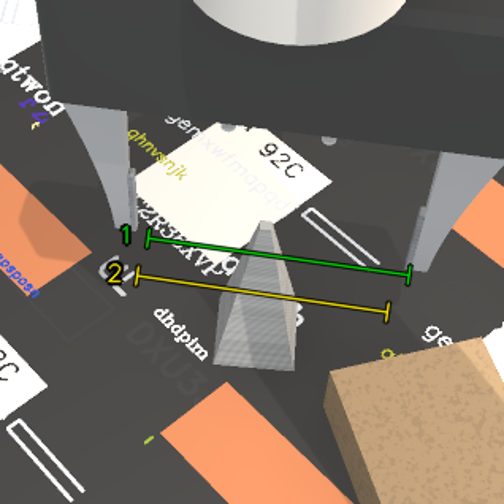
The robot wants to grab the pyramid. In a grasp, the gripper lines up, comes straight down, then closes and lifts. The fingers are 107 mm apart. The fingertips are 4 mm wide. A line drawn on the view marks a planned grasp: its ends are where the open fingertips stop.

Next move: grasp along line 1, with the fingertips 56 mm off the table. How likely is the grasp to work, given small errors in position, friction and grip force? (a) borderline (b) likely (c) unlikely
b
